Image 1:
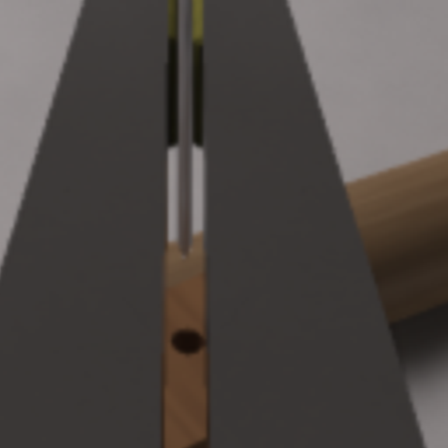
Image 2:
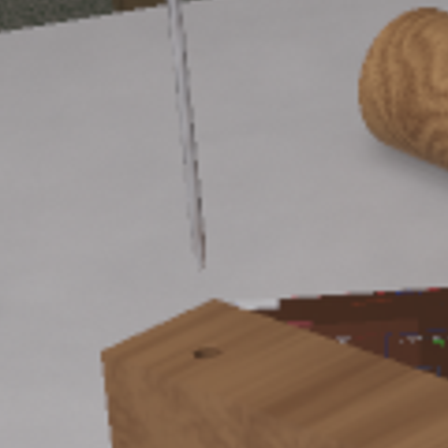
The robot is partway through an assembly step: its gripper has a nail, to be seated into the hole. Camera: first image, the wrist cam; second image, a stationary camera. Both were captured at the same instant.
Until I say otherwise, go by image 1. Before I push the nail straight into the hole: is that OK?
Yes. It's lined up and straight, so guide it straight in.
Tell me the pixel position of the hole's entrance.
(188, 341)
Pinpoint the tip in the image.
(185, 259)
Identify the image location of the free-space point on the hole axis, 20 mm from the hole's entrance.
(188, 211)
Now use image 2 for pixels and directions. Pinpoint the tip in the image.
(201, 269)
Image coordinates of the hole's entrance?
(207, 352)
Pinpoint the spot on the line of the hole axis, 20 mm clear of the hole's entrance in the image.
(194, 223)
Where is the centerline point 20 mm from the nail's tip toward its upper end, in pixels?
(187, 138)
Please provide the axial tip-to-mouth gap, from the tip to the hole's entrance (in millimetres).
13 mm
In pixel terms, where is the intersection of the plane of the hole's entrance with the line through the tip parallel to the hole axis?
(209, 353)
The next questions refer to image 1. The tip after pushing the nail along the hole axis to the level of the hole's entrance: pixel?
(185, 342)
